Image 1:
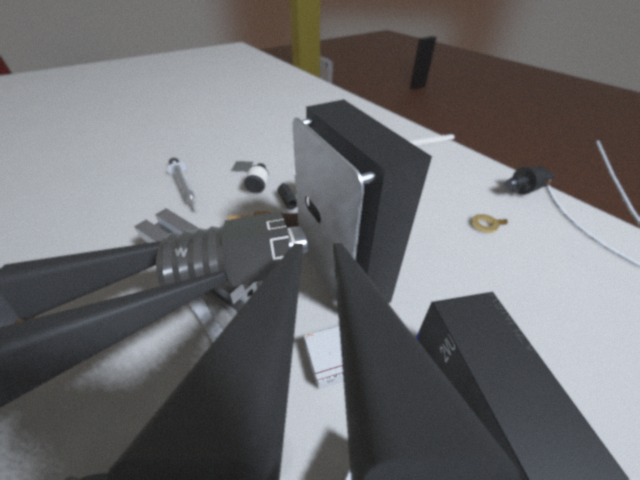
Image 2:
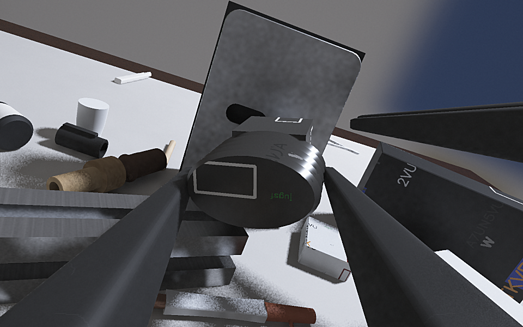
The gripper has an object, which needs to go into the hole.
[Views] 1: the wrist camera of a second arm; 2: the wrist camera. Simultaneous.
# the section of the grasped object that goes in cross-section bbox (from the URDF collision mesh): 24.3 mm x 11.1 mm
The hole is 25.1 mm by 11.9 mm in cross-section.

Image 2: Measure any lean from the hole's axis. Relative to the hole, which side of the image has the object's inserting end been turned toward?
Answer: Right

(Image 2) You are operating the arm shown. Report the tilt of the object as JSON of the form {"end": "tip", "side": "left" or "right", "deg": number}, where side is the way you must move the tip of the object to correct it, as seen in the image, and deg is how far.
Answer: {"end": "tip", "side": "left", "deg": 12.5}

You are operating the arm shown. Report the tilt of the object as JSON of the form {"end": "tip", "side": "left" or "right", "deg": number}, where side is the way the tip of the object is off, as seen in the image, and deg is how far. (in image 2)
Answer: {"end": "tip", "side": "right", "deg": 12.5}

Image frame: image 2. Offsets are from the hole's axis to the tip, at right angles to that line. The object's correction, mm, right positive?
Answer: -22 mm

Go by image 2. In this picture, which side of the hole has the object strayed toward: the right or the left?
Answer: It has strayed toward the right.

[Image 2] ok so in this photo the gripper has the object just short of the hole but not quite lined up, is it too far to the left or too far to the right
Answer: too far to the right

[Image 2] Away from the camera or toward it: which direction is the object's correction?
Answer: Toward the camera.

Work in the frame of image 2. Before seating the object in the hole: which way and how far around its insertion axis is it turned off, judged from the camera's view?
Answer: counterclockwise 19.6°

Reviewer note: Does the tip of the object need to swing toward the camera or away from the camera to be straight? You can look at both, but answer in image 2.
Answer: The tip needs to swing 4.5° toward the camera.
